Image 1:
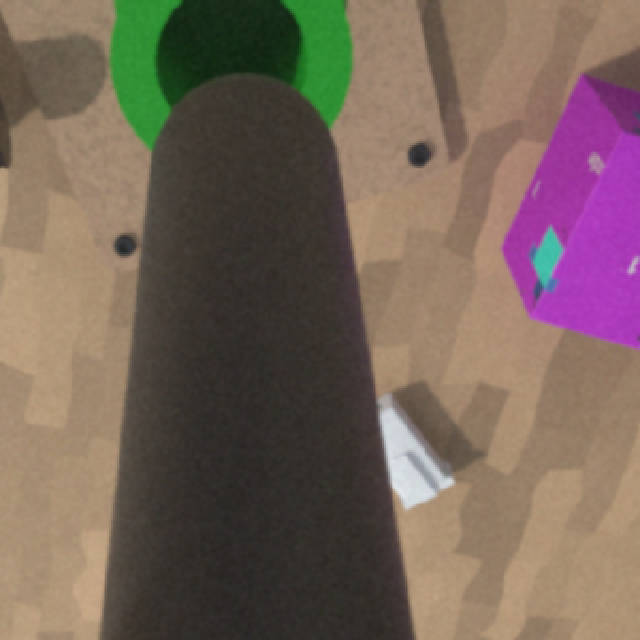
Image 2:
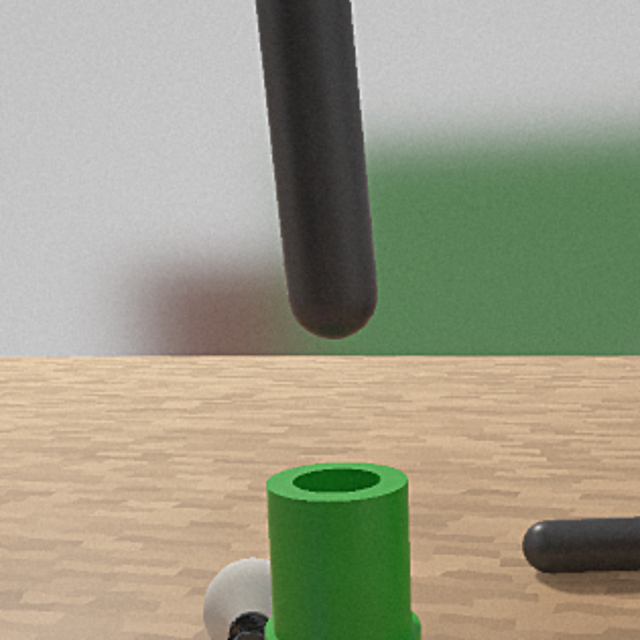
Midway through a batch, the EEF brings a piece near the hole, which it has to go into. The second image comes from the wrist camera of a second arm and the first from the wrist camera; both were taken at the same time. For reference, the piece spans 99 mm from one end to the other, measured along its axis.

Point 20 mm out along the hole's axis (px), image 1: [232, 115]
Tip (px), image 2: [337, 338]
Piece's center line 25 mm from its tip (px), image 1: [246, 247]
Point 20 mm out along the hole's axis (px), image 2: [333, 390]
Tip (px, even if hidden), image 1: [243, 137]
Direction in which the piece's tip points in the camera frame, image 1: [0.00, -0.66, 0.75]

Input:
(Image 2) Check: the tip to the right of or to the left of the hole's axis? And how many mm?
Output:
1.3 mm right
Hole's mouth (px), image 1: [231, 63]
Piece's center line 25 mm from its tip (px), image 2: [325, 220]

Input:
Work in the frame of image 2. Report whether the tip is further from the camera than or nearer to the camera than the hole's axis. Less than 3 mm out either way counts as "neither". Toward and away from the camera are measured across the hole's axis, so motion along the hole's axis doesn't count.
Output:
neither

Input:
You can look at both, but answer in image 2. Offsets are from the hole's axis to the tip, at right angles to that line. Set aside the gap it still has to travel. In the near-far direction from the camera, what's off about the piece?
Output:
It's too near the camera.
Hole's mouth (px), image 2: [336, 480]
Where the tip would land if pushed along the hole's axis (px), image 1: [240, 51]

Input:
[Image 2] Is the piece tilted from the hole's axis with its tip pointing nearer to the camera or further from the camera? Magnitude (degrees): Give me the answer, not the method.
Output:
0°

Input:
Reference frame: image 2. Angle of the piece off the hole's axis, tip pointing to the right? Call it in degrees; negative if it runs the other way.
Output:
3
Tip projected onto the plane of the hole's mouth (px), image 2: [343, 481]

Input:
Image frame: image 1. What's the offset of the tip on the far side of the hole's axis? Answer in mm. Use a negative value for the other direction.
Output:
-1.4
